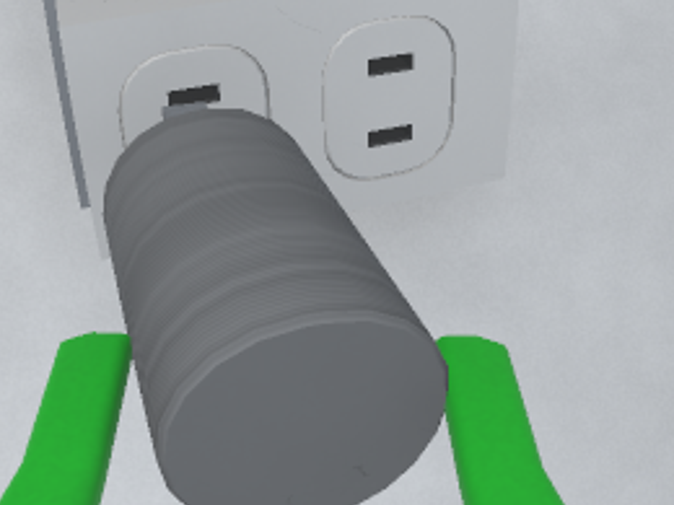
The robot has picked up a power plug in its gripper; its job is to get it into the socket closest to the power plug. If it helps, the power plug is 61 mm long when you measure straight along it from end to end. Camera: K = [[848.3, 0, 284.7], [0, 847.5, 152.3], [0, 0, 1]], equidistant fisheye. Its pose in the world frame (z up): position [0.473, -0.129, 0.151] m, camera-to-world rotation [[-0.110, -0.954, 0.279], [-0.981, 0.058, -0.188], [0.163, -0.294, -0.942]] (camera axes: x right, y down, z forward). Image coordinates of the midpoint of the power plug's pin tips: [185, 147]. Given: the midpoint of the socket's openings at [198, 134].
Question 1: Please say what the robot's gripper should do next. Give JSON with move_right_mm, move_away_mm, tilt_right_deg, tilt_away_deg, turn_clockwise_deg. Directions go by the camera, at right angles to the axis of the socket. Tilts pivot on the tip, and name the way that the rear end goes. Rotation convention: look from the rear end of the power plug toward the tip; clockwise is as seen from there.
{"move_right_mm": 2.5, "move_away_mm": 0.4, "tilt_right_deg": -1, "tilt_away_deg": 2, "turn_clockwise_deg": -4}
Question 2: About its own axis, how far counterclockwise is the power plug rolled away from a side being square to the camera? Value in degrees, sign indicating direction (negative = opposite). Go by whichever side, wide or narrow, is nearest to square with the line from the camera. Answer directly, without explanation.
-18
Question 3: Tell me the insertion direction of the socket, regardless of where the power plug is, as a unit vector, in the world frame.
[0.70, 0.09, -0.70]
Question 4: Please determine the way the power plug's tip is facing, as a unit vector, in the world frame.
[0.68, 0.09, -0.73]
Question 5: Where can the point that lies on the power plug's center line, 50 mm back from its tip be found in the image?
[278, 362]
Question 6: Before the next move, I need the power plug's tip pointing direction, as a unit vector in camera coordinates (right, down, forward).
[-0.28, -0.43, 0.86]
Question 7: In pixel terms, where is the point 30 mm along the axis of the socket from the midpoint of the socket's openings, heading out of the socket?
[245, 243]
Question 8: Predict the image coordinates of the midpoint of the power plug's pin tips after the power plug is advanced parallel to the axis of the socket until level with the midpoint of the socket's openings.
[181, 138]
